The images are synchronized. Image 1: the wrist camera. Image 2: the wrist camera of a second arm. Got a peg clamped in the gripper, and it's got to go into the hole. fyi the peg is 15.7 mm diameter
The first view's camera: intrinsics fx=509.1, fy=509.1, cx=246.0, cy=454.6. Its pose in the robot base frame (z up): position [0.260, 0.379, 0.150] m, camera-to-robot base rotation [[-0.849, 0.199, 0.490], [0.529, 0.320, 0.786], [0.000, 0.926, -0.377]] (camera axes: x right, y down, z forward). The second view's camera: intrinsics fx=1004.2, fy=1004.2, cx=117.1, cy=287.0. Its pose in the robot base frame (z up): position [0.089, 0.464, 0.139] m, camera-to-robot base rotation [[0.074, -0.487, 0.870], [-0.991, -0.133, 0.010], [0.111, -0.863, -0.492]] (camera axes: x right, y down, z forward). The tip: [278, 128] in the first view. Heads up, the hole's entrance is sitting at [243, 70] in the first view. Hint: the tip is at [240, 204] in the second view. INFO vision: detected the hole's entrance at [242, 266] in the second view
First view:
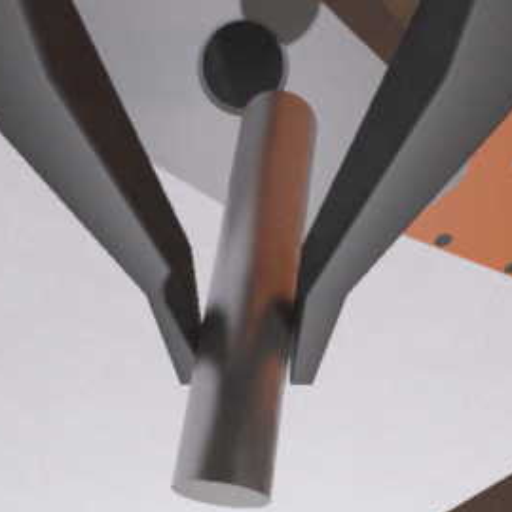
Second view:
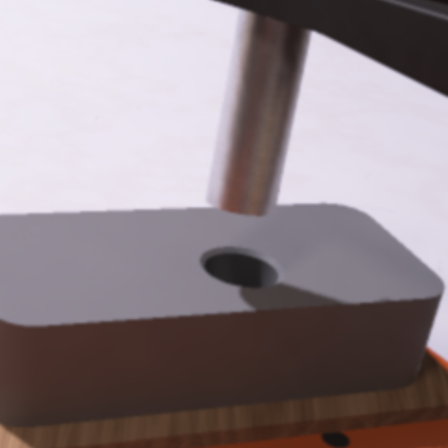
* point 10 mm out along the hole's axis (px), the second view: [249, 228]
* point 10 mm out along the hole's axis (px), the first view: [243, 101]
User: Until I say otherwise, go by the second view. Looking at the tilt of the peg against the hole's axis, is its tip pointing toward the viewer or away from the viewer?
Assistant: toward
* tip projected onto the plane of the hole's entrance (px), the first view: [276, 70]
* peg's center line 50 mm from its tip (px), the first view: [244, 343]
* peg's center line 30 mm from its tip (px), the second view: [266, 67]
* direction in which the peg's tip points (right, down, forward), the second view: [-0.14, 0.92, 0.36]
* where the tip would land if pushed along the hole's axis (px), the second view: [226, 277]
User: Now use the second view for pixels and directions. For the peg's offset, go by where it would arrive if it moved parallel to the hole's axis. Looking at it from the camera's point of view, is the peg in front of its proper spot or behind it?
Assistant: front
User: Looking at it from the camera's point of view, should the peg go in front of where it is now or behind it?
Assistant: behind
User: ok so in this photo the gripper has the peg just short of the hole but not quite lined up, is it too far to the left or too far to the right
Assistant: too far to the left
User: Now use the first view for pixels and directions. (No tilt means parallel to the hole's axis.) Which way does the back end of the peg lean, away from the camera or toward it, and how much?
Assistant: Away from the camera, 3.4 degrees.
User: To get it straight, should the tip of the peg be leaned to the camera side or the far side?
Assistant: Lean it 3.4° to the far side.
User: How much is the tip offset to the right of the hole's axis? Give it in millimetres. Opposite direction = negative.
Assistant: 7.3
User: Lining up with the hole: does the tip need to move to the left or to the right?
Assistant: left
